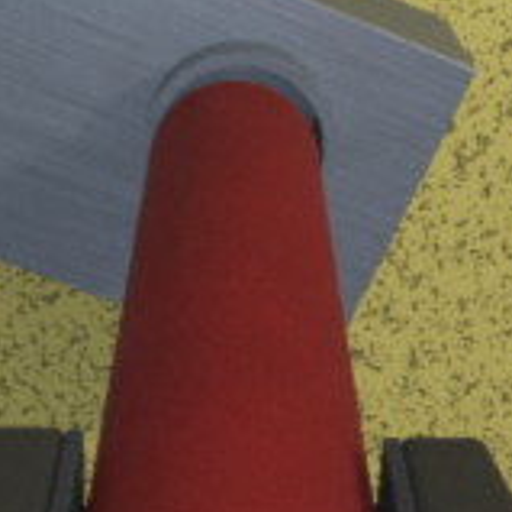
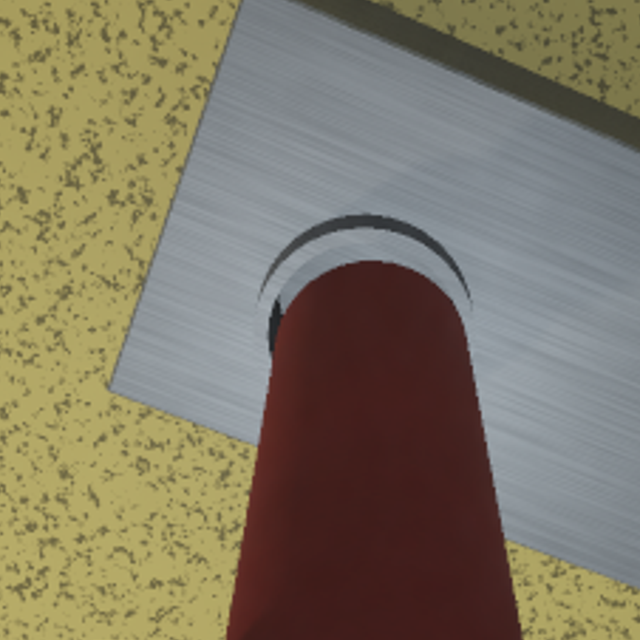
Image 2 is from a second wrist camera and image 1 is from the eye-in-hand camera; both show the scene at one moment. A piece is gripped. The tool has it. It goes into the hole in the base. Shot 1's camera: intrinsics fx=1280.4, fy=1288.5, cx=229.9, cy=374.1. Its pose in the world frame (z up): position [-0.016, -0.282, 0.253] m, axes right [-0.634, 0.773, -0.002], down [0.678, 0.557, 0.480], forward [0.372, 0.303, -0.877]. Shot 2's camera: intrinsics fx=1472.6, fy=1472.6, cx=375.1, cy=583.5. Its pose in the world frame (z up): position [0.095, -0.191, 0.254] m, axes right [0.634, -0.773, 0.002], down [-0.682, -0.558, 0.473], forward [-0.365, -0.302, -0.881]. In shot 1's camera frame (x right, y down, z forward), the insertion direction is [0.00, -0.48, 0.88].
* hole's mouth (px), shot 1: [240, 149]
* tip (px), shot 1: [233, 163]
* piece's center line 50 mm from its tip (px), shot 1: [232, 295]
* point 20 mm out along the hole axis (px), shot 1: [240, 191]
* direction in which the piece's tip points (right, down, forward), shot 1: [0.01, -0.49, 0.87]
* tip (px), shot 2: [371, 355]
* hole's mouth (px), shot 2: [364, 338]
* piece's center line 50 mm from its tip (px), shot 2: [372, 500]
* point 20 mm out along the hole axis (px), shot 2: [363, 386]
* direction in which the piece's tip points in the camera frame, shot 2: [-0.01, -0.47, 0.88]
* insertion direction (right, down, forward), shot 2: [0.00, -0.47, 0.88]
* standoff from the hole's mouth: 7.3 mm
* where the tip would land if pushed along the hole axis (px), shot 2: [371, 339]
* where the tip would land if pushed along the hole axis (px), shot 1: [233, 149]
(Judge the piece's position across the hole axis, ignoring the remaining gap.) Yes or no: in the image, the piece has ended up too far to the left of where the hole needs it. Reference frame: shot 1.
Yes
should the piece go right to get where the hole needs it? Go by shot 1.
yes
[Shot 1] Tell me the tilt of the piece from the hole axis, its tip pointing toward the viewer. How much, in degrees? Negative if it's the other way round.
0
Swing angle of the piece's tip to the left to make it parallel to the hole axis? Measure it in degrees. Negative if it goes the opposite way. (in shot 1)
0
